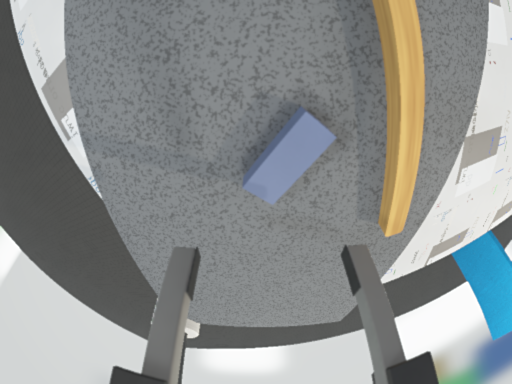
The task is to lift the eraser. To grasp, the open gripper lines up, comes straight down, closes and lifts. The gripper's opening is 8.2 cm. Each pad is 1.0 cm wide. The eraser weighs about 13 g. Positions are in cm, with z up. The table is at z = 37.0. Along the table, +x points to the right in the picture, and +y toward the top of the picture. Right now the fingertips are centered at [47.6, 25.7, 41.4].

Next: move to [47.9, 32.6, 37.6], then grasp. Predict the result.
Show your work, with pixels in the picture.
Open fingertips: [200, 105] and [352, 109]
Their height above the table: 0.6 cm
Way in: clear.
The fingers overlap it by 0.7 cm from their tips.
They only catch its edge, so the first finger pushes it aside.
Answer: A finger catches its edge, and pushes it aside.

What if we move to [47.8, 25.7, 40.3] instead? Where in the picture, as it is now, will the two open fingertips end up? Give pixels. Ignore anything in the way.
[205, 237] and [340, 235]

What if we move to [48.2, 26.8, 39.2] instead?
[211, 211] and [344, 210]

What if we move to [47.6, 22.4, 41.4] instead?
[209, 280] and [328, 277]

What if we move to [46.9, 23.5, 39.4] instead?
[200, 247] and [316, 246]

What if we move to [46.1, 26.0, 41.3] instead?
[173, 246] and [319, 247]

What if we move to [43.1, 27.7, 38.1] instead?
[140, 188] and [264, 188]

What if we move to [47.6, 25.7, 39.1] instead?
[206, 222] and [332, 221]
